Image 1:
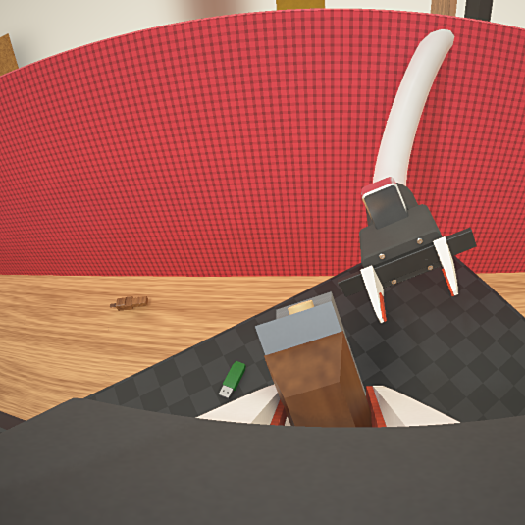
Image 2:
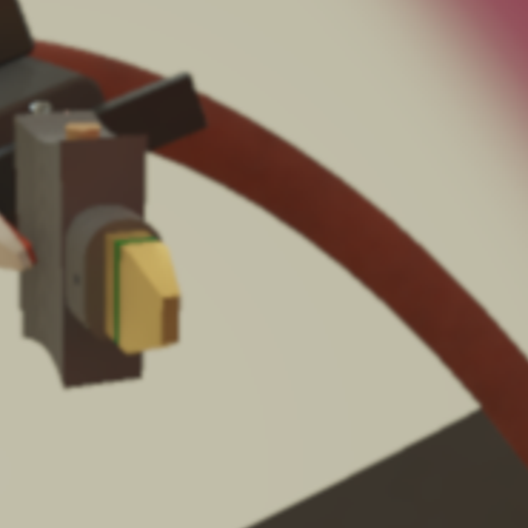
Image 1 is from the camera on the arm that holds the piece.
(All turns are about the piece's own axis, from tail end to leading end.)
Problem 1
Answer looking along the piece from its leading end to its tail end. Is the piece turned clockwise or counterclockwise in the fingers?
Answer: clockwise
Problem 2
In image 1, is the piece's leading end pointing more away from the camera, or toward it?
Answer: away
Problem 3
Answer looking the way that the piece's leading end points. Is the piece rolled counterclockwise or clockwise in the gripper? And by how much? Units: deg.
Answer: counterclockwise, 19.6°
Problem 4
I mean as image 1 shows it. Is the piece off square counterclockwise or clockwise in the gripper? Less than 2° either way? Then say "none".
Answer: counterclockwise
